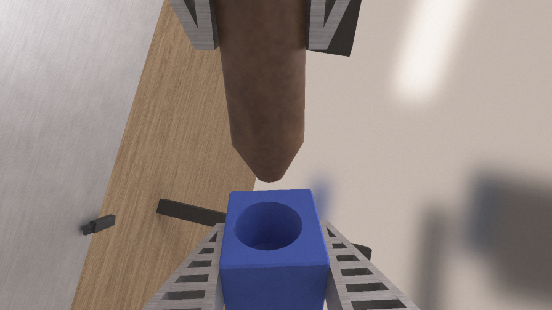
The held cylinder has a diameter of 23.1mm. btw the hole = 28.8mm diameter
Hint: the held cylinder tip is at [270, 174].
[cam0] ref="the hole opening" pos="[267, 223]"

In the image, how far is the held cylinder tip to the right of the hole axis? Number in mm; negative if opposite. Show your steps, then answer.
Tip at [270, 174], hole at [267, 223]
Gap along the axis ≈ 29.9 mm
Pushed straight in, it lands at [270, 237]
Its miss has a component of 2.6 px to the right
Scale that way ≈ 2.46 px/mm
Offset = 2.6 / 2.46 = 1.1 mm
Final answer: 1.1
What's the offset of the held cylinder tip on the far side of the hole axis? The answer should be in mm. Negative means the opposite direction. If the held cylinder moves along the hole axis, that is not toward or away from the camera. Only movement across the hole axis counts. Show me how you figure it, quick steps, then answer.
Tip at [270, 174], hole at [267, 223]
Gap along the axis ≈ 29.9 mm
Pushed straight in, it lands at [270, 237]
Its miss has a component of 14.3 px nearer to the camera
Scale that way ≈ 1.78 px/mm
Offset = 14.3 / 1.78 = 8.0 mm
Final answer: -8.0
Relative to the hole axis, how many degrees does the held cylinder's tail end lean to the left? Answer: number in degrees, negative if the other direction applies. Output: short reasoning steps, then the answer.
Tip at [270, 174]
50 mm back along its center line: [260, 12]
If it were straight, that would be at [268, 12]
The difference has a component of 7.5 px to the left
At about 3.9 px/mm, that's 7.5 / 3.9 = 1.9 mm
Its tail end leans asin(1.9 / 50) = 2° that way, so its tip points to the right
Final answer: 2
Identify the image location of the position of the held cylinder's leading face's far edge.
[269, 167]
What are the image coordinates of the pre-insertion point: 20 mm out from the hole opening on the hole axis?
[267, 184]
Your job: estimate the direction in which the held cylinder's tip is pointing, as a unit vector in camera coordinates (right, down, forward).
[0.04, 0.87, 0.50]
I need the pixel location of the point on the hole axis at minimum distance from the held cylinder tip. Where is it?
[266, 162]
